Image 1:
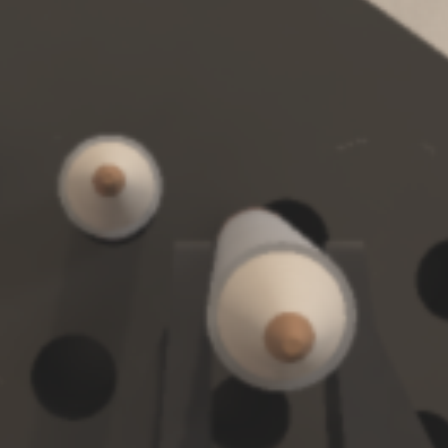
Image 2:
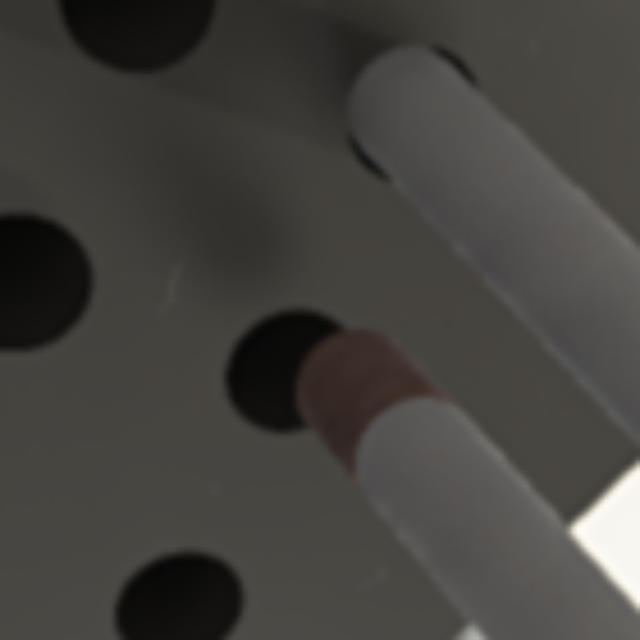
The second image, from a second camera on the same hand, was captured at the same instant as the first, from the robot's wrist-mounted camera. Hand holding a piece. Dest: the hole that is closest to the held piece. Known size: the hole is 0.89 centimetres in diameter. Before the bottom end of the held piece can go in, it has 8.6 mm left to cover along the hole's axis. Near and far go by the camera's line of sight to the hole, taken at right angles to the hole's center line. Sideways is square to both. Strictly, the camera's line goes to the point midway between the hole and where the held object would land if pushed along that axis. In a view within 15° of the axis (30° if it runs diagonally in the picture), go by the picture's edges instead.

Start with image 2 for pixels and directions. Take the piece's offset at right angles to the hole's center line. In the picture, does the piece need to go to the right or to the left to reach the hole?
It needs to go to the left.

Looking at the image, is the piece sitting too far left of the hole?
No

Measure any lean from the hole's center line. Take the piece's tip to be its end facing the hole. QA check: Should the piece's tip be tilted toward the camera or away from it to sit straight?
The tip should be tilted 4° toward the camera.

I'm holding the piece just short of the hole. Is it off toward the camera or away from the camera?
It's off toward the camera.

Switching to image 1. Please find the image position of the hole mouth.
(286, 241)

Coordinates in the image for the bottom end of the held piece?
(254, 246)

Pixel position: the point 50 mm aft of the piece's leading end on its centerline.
(264, 272)

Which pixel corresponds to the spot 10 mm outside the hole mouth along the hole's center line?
(295, 241)

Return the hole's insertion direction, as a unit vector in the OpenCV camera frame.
[-0.06, 0.04, 1.00]

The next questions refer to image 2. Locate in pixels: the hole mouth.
(292, 372)

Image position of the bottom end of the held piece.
(350, 379)

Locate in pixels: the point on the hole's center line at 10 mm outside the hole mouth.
(351, 447)

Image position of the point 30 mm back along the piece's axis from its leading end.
(552, 613)

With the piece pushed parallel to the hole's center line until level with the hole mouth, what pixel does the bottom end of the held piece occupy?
(298, 316)

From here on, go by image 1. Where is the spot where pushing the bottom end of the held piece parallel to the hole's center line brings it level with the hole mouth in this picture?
(249, 245)
